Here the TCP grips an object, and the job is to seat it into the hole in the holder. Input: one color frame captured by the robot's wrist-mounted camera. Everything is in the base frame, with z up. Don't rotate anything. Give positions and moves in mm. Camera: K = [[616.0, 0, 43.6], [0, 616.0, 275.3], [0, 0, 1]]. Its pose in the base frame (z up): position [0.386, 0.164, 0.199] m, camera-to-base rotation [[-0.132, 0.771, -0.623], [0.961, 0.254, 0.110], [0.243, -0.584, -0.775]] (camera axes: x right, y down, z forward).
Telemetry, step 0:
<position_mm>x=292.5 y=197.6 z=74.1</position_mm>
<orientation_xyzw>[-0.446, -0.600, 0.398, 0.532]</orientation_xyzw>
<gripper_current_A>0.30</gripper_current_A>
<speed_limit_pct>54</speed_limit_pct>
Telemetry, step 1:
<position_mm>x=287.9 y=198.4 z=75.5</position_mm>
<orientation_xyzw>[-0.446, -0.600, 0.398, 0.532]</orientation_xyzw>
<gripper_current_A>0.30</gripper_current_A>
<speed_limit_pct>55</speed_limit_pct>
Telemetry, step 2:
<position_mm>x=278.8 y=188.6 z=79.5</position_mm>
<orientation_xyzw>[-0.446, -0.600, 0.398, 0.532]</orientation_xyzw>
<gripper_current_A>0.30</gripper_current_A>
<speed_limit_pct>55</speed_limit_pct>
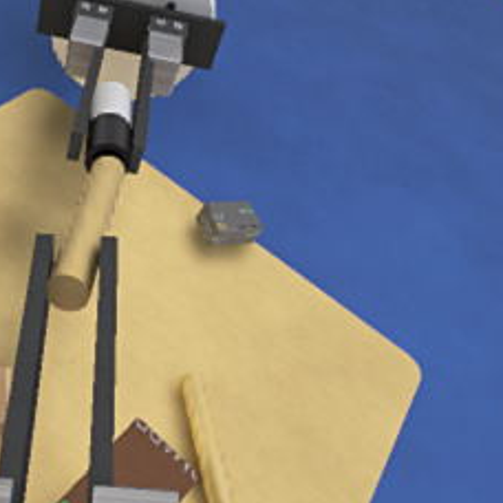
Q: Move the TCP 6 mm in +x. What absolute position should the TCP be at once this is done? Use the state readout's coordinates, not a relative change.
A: x=284.8 y=188.6 z=79.5
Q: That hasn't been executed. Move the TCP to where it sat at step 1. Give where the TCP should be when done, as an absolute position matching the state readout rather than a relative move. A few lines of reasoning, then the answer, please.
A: Now at x=278.8 y=188.6 z=79.5
Move by x=9.1 y=9.8 z=-4.0
x: 278.8 + 9.1 = 287.9
y: 188.6 + 9.8 = 198.4
z: 79.5 - 4.0 = 75.5
Final answer: x=287.9 y=198.4 z=75.5
